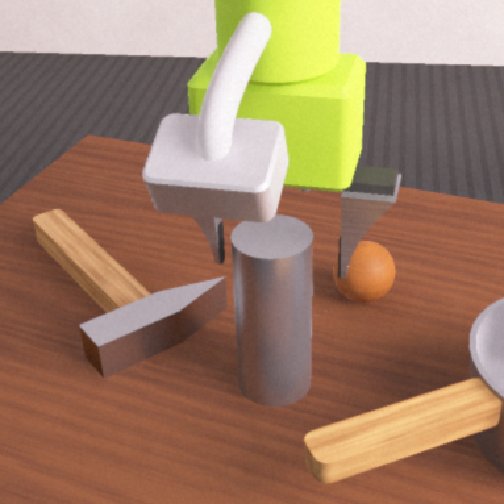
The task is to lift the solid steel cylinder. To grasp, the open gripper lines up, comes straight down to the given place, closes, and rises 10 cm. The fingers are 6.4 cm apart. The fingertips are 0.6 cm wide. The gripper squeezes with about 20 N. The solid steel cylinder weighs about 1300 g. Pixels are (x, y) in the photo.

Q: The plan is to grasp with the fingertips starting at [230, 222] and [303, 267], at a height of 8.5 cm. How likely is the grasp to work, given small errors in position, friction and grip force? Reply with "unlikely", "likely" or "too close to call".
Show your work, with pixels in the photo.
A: Way in: a finger hits the solid steel cylinder at [302, 239].
Answer: unlikely
